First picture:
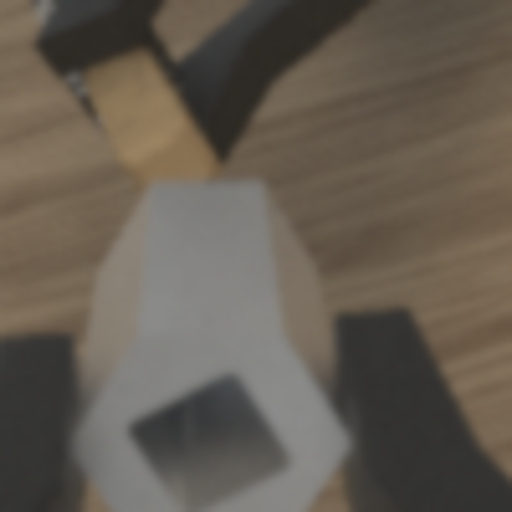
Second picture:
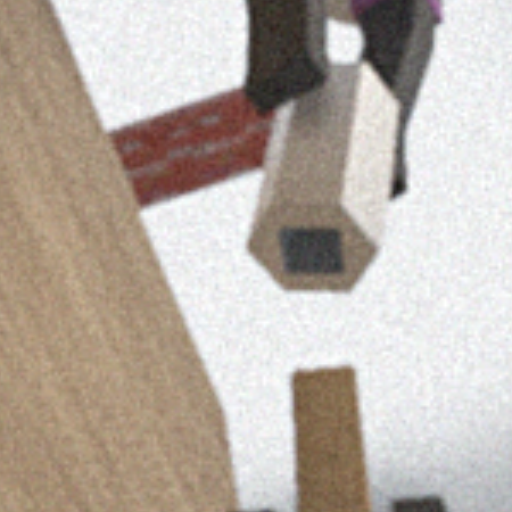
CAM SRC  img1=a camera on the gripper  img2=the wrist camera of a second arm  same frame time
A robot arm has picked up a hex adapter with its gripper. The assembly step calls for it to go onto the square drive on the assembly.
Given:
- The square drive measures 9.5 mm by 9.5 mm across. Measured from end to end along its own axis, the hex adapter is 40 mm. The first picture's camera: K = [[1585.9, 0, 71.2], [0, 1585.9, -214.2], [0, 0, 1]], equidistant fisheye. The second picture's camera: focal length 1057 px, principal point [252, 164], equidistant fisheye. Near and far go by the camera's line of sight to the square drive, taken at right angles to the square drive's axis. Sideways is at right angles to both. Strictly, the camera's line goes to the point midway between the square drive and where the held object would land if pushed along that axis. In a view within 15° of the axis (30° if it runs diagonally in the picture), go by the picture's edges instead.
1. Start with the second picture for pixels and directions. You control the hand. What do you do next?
Swing the hex adapter's tail end 10 degrees left and 7 degrees toward the camera, pivoting on its leading end. Twist it 3 degrees counterclockwise, as seen from its tail end. Move the hex adapter 1.7 mm toward the camera. Then guide it straight on.
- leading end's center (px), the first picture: [207, 270]
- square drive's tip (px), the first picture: [173, 171]
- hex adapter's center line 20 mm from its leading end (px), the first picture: [208, 346]
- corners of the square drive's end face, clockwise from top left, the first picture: [127, 165], [183, 127], [219, 177], [163, 214]
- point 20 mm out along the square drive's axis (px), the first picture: [209, 238]
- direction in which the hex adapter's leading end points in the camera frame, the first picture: [0.08, -0.05, 1.00]
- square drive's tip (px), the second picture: [323, 378]
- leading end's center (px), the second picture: [311, 251]
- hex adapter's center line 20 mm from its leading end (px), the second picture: [325, 173]
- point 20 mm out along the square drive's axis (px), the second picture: [314, 270]
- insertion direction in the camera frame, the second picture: [0.02, 0.70, -0.72]
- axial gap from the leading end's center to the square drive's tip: 25.3 mm
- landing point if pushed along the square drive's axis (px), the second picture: [322, 385]
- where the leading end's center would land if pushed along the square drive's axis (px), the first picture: [162, 181]
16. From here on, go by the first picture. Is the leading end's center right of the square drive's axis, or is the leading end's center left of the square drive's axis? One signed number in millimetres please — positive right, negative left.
-1.7
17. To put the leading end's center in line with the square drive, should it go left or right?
right
